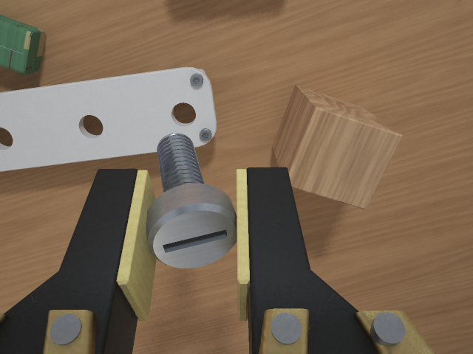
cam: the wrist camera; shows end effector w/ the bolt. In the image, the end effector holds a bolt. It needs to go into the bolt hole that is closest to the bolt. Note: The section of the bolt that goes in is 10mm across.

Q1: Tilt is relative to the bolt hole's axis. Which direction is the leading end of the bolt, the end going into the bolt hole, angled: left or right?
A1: left
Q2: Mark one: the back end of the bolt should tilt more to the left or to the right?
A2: left
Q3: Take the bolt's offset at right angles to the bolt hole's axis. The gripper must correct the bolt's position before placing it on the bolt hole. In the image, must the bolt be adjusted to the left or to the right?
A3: To the left
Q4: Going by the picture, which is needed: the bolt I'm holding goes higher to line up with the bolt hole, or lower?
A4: lower
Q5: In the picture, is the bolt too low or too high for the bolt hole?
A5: It's too high in the picture.
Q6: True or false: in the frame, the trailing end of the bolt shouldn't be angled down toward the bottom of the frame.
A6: True
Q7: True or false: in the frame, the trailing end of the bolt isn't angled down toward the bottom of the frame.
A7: False
